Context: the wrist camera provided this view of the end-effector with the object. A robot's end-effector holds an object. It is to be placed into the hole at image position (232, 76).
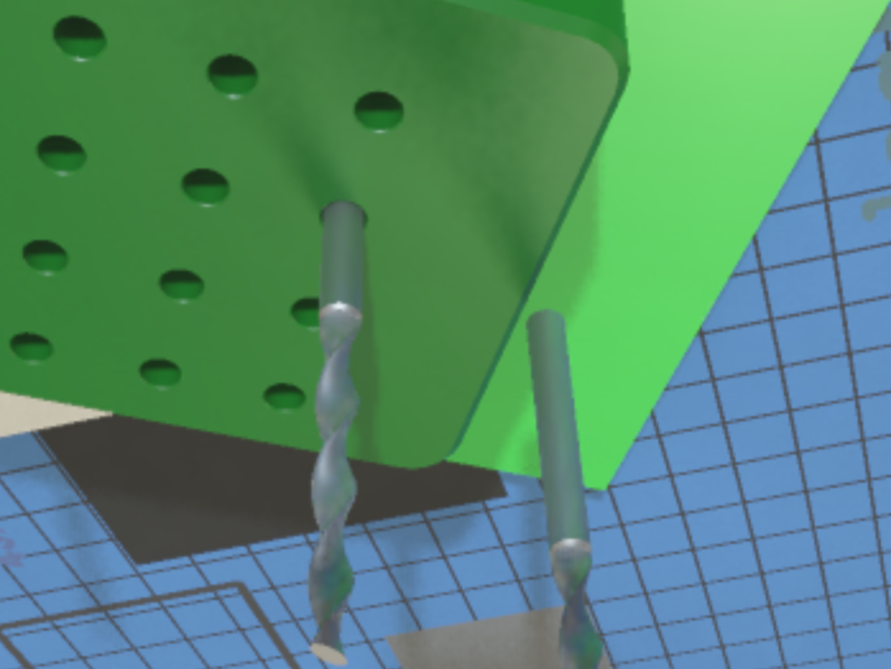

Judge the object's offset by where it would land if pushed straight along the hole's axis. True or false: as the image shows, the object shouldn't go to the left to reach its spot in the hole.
False
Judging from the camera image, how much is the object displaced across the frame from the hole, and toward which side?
25 mm toward the right
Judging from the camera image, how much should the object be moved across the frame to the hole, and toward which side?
25 mm toward the left
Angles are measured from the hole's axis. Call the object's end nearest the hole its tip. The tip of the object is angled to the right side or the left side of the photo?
It is angled to the left side.
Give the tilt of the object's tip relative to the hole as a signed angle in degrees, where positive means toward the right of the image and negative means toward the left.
-2°
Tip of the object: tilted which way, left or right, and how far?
2° to the left
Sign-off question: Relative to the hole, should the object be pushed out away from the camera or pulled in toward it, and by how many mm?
In toward the camera, 23 mm
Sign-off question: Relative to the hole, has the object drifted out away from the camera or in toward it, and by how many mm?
Out away from the camera, 23 mm
